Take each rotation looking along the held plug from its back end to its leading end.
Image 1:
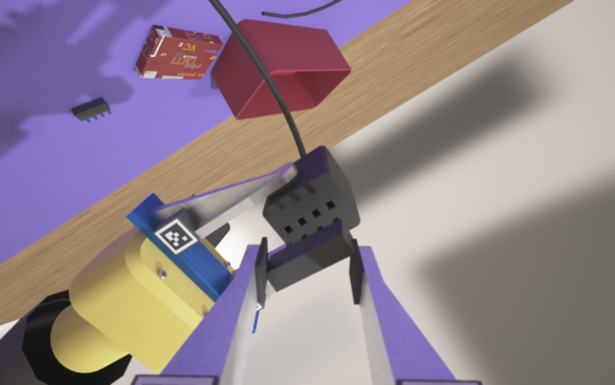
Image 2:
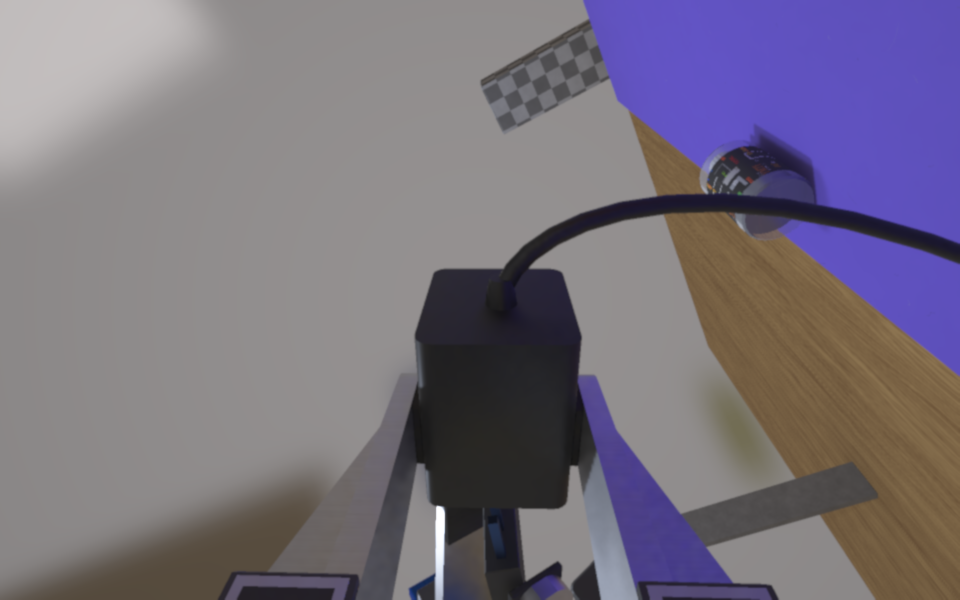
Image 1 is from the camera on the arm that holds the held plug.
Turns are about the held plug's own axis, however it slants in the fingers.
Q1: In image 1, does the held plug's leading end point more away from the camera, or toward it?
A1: Away
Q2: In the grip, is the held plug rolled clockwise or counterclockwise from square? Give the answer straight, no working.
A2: Counterclockwise
